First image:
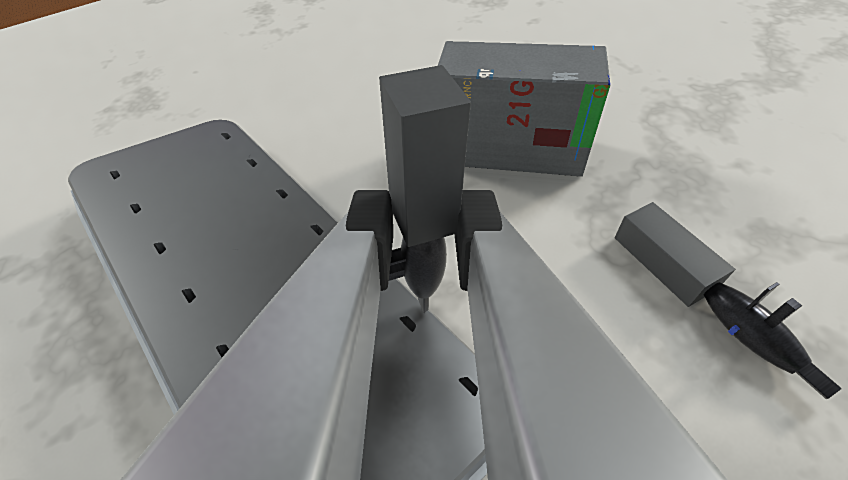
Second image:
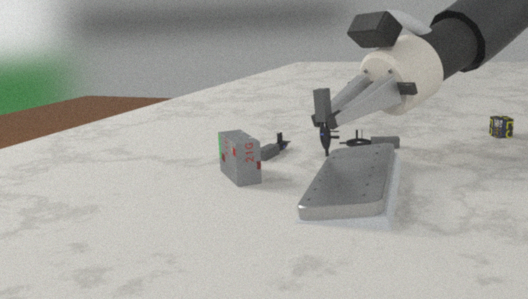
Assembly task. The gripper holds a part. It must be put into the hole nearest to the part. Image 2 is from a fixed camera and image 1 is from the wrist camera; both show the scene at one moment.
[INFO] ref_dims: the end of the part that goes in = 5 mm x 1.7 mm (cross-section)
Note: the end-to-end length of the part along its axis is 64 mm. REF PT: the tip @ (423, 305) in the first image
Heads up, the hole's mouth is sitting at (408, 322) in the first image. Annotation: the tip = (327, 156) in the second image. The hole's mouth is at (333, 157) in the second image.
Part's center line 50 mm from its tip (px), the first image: (423, 158)
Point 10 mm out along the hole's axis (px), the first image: (409, 300)
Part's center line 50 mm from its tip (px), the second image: (322, 103)
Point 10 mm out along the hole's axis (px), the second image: (331, 147)
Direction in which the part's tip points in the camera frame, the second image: [0.11, 0.97, 0.21]
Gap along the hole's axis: 2.1 mm
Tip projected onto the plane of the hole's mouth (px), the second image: (327, 158)
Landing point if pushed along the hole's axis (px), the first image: (423, 309)

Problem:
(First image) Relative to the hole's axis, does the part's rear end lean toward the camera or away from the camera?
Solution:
Toward

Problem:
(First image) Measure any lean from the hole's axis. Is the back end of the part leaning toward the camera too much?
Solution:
Yes

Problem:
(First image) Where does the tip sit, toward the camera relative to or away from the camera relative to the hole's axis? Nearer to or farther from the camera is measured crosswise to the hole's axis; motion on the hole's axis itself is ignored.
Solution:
Away

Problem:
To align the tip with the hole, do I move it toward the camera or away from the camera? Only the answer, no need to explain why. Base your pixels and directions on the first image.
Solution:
Toward

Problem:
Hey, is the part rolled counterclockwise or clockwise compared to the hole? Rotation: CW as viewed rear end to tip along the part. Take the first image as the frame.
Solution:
Clockwise

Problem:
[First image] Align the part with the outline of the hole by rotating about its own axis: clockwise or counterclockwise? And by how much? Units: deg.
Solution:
Counterclockwise, 21°
